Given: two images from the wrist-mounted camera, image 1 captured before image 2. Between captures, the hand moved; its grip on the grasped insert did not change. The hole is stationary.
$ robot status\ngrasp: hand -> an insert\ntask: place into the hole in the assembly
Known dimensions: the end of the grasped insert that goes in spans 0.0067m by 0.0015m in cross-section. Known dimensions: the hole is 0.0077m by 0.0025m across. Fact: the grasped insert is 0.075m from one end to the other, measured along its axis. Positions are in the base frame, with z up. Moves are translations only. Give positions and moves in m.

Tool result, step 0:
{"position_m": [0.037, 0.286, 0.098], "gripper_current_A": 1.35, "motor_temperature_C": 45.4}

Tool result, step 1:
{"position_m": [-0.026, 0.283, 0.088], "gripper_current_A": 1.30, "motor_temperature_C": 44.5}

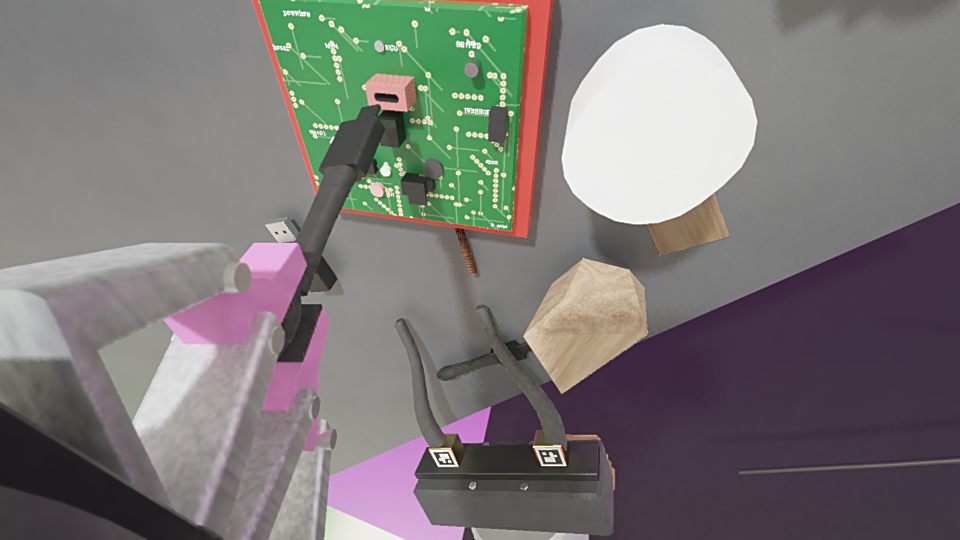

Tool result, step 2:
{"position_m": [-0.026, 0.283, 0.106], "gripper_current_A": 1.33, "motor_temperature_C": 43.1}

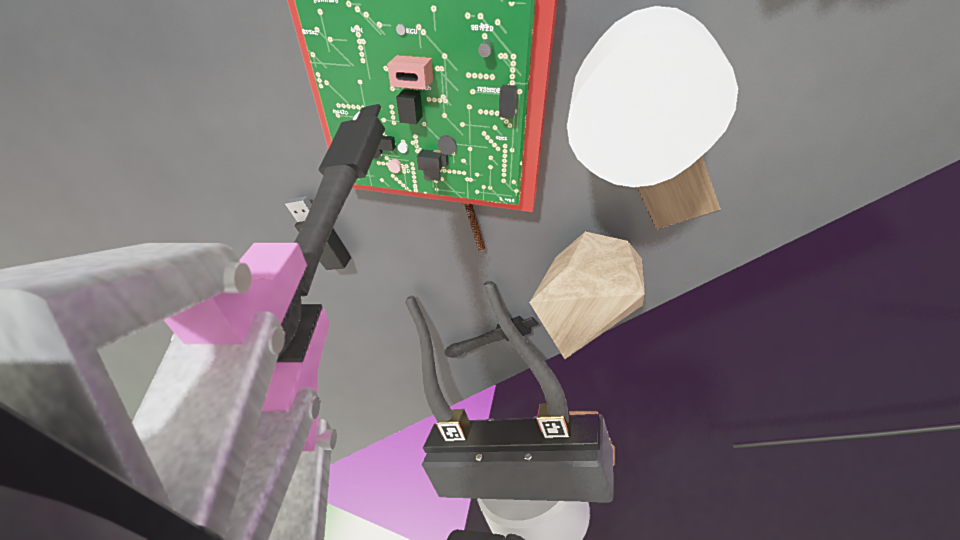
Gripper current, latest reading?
1.33 A

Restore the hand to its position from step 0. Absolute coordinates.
[0.037, 0.286, 0.098]

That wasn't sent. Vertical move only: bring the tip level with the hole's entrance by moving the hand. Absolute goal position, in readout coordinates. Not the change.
[-0.026, 0.283, 0.080]
